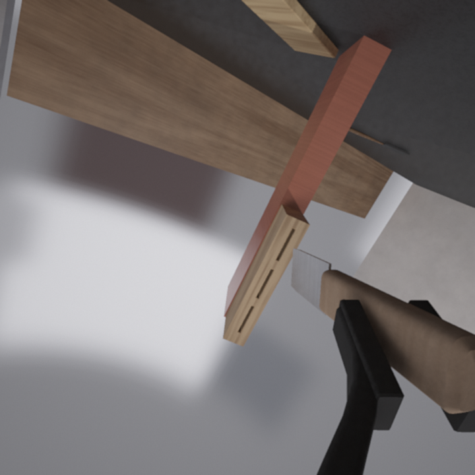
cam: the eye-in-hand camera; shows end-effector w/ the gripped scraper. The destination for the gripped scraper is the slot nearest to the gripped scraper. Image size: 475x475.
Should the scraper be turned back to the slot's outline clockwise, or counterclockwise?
clockwise
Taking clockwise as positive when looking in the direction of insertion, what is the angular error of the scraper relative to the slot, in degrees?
-20.9°
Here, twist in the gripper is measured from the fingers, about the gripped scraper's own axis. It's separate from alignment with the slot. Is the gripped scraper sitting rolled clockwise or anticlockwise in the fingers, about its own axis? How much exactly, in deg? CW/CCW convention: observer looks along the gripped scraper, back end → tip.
clockwise, 2.3 deg
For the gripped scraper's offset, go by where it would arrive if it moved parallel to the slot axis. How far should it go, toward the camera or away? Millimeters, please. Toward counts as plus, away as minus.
+2.9 mm
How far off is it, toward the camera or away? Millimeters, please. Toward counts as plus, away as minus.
-2.9 mm
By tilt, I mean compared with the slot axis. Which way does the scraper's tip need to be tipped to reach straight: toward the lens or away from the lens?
Toward the lens, by 6.0°.
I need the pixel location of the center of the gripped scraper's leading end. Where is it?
(292, 267)
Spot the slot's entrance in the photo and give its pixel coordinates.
(285, 244)
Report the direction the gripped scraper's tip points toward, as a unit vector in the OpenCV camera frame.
[-0.19, -0.14, 0.97]
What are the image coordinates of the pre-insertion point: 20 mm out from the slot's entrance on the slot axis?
(289, 257)
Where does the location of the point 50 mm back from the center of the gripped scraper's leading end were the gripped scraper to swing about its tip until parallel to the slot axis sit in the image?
(310, 323)
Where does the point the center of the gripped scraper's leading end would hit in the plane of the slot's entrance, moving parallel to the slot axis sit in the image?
(286, 249)
